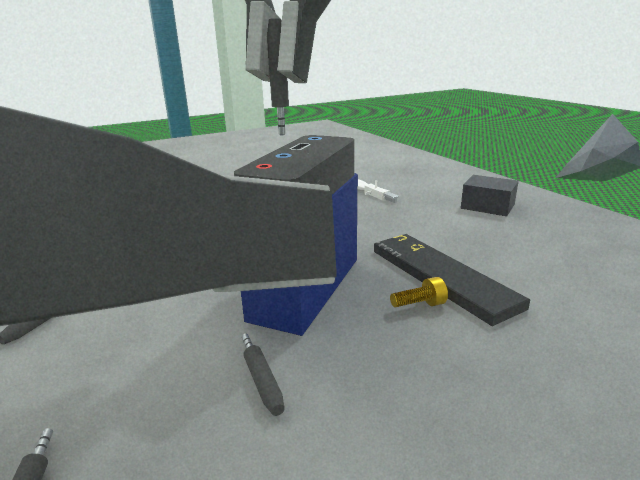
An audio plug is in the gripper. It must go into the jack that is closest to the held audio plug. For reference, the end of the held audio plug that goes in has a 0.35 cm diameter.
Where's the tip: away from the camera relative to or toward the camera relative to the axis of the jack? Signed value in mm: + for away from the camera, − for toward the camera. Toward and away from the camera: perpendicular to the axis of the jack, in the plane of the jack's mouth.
-0.1
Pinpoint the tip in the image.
[282, 134]
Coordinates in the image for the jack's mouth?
[283, 155]
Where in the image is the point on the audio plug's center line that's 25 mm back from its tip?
[278, 82]
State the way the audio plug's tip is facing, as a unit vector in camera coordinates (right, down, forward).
[0.03, 0.91, 0.42]
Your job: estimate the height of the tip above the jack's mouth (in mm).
10.6
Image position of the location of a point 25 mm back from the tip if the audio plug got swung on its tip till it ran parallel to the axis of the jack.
[279, 82]
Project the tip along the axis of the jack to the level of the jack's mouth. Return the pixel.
[283, 155]
